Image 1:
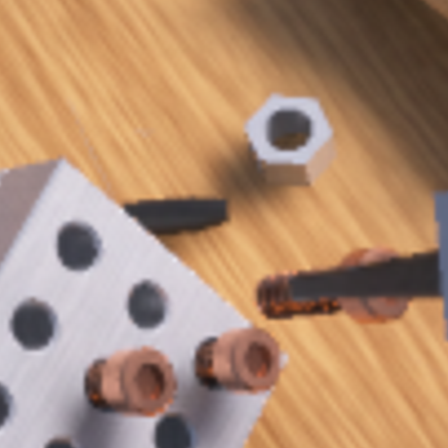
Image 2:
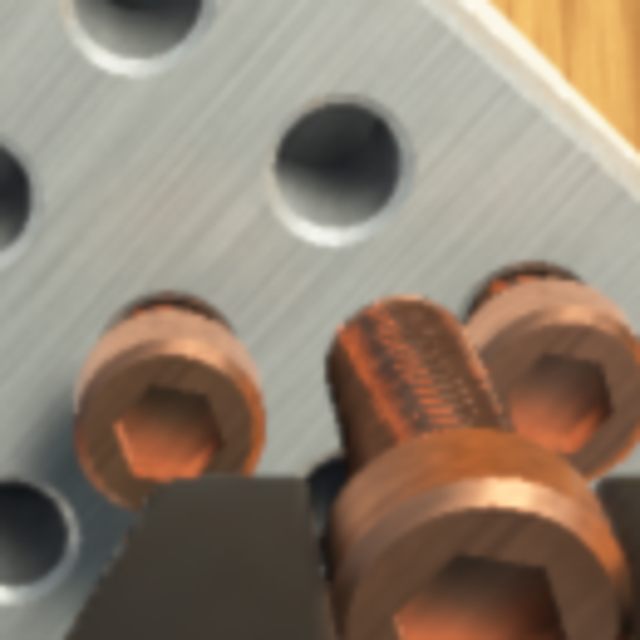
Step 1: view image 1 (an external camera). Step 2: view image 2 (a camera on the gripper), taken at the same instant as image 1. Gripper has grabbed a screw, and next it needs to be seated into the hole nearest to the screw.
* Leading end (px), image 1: (271, 297)
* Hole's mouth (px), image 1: (148, 307)
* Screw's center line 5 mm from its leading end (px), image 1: (288, 295)
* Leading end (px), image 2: (399, 365)
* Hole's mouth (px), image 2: (338, 170)
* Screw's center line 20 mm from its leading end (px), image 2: (446, 517)
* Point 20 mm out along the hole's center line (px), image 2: (366, 259)
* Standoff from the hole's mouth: 36 mm
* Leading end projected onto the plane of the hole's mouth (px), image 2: (342, 180)
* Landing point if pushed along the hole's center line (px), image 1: (150, 311)
